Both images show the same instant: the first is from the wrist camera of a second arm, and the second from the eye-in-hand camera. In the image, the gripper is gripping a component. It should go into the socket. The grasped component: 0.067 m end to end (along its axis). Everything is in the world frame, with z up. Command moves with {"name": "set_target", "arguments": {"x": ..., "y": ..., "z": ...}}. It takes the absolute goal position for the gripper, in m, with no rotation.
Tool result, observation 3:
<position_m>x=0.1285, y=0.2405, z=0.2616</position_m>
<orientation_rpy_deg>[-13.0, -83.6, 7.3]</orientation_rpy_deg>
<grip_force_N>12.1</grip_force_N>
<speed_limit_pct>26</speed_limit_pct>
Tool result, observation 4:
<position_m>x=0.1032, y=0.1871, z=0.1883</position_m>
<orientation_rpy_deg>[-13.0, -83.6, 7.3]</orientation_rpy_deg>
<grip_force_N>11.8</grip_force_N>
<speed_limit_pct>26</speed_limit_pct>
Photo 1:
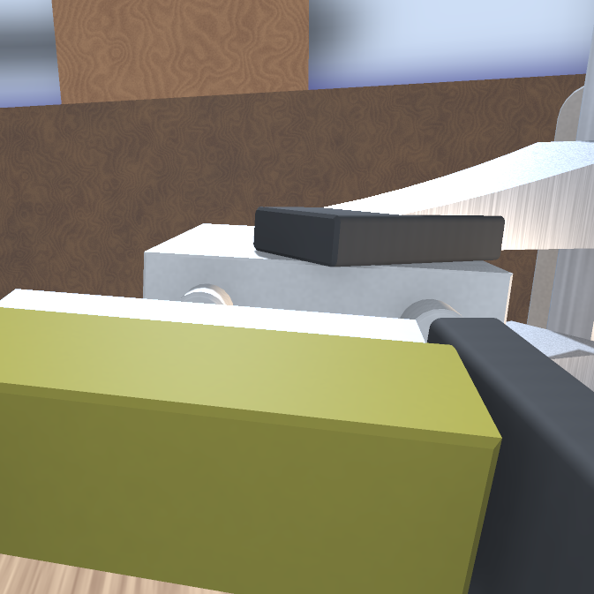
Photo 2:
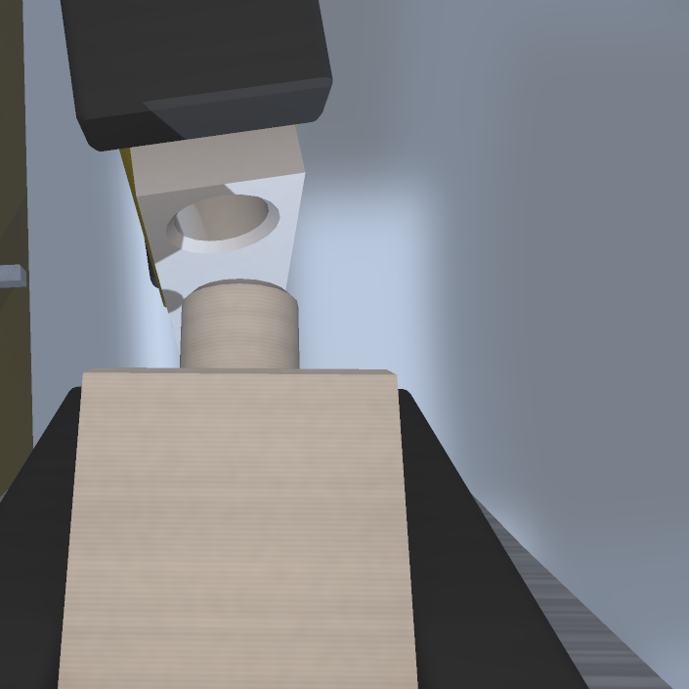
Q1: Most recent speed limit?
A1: 26%

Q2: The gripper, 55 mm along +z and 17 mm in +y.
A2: {"name": "set_target", "arguments": {"x": 0.1032, "y": 0.2041, "z": 0.2433}}

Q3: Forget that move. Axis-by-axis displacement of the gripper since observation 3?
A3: x=-0.0253, y=-0.0534, z=-0.0733
